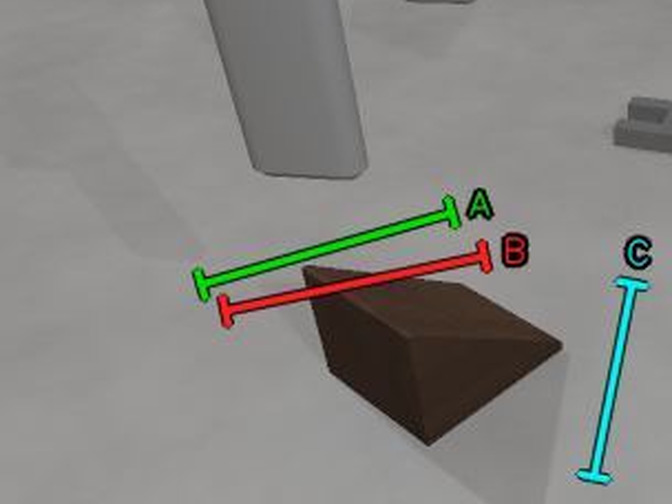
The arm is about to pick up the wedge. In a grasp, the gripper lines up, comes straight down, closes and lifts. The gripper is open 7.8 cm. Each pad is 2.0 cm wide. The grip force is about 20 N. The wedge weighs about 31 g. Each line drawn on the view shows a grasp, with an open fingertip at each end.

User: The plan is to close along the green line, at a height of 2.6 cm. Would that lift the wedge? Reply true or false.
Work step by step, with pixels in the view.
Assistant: Open fingertips: (201, 284) and (451, 212)
Way in: clear.
Between the pads: nothing. They close 0.8 cm to the side of it.
Answer: false
